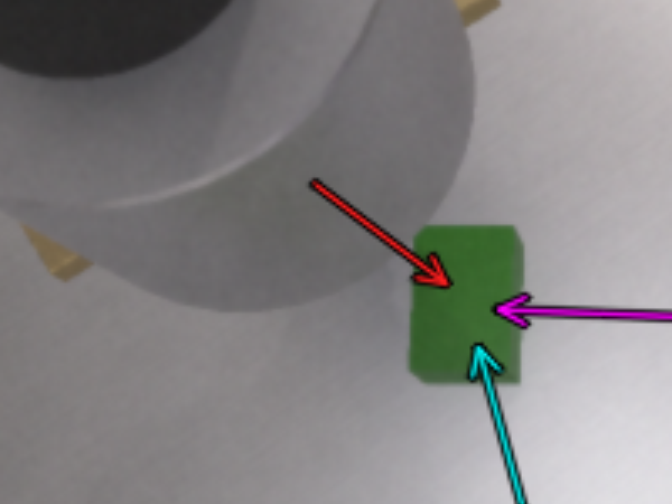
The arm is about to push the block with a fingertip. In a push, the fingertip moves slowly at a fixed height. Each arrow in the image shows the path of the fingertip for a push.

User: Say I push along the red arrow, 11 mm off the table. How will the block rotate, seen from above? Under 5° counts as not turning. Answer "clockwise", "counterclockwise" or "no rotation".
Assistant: clockwise
